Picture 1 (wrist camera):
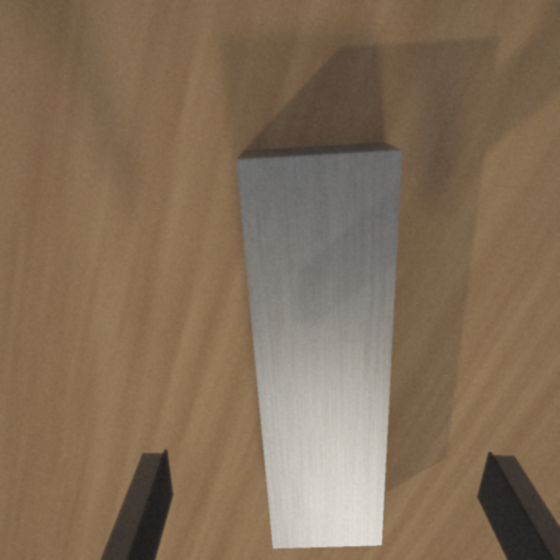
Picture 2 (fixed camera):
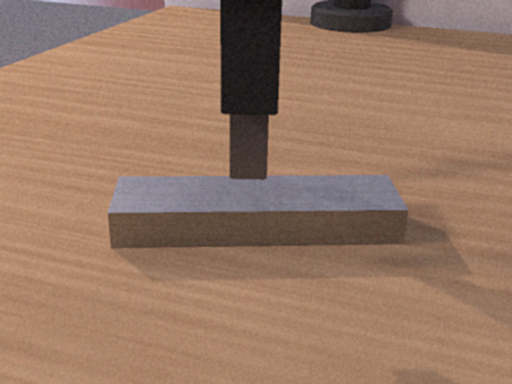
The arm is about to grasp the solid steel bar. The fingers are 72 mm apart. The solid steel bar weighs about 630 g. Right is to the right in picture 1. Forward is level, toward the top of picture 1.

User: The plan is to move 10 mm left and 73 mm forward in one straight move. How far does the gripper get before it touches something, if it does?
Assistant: All the way

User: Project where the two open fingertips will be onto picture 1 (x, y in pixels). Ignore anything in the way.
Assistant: [68, 141] and [506, 142]

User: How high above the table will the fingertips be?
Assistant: 42 mm

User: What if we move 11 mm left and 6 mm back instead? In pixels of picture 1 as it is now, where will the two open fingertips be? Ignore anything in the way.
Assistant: [129, 491] and [432, 493]

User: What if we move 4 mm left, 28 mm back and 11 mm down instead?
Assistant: [176, 515] and [434, 517]

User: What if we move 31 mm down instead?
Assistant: [195, 388] and [438, 390]

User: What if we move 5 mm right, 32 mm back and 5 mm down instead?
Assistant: [205, 544] and [470, 547]

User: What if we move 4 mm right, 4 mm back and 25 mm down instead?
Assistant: [206, 413] and [456, 414]
